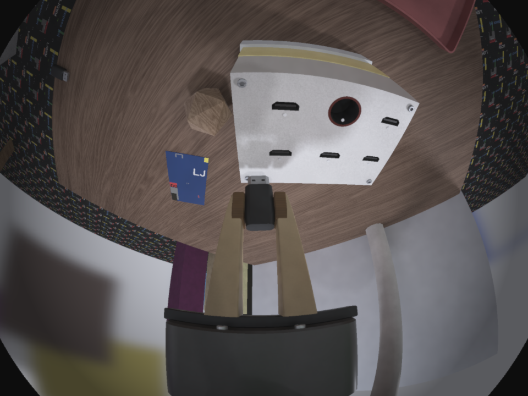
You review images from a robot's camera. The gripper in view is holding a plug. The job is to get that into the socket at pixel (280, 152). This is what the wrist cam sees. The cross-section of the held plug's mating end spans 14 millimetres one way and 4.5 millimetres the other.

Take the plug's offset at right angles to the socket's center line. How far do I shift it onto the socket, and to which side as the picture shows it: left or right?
15 mm to the right
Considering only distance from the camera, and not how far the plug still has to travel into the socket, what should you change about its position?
Move it closer to the camera
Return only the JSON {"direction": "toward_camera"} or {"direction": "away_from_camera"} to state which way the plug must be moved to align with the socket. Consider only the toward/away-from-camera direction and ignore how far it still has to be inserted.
{"direction": "toward_camera"}
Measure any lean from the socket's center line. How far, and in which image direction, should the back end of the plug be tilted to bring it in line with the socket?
2° to the left
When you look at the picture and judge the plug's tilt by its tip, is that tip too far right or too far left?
The tip is too far left.
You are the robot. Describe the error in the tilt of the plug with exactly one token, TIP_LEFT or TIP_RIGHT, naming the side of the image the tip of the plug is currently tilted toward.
TIP_LEFT
